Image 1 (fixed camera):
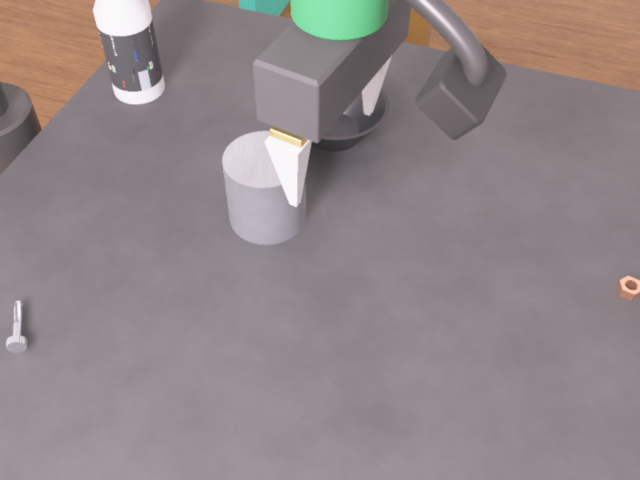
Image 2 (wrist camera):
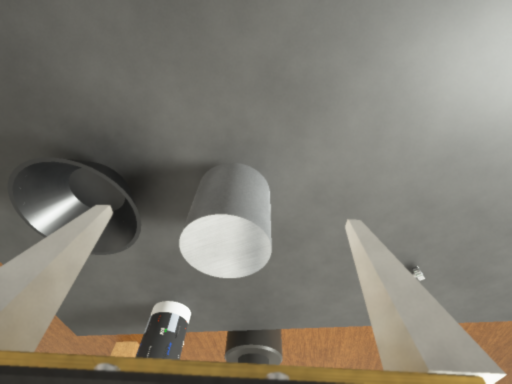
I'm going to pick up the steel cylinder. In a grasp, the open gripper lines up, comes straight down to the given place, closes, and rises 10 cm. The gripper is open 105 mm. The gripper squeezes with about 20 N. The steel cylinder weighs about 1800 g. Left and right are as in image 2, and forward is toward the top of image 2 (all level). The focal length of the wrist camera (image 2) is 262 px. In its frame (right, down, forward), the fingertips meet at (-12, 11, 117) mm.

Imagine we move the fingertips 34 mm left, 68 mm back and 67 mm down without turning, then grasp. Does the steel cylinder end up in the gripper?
No

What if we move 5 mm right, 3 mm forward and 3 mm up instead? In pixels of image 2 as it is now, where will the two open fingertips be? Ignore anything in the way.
(118, 209) and (362, 223)

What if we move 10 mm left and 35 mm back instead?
(114, 260) and (314, 271)

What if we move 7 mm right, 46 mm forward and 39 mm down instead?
(134, 78) and (360, 92)

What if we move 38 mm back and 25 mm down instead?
(151, 231) and (323, 241)
